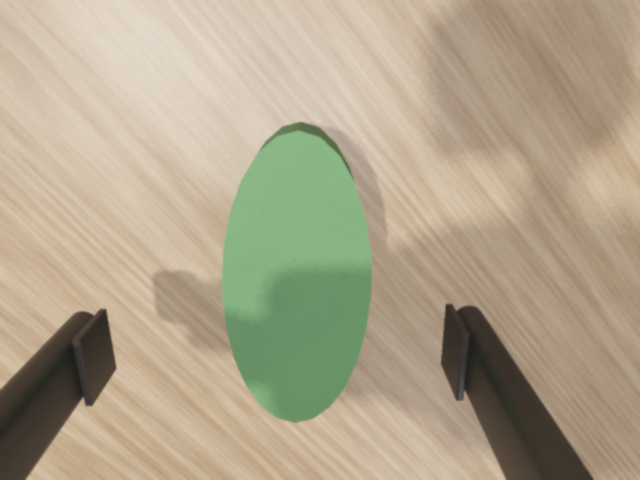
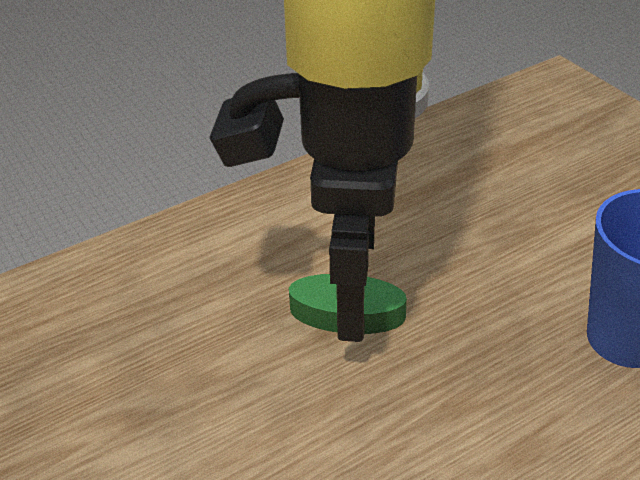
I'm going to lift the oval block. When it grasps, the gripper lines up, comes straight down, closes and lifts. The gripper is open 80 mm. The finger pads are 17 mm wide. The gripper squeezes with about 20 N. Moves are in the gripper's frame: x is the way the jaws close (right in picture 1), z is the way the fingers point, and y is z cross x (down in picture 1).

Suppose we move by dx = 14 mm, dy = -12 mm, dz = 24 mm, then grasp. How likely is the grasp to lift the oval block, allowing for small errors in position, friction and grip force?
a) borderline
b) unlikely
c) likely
c

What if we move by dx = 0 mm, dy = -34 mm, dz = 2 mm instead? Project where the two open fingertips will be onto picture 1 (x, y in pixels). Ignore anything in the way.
(92, 201) and (451, 196)
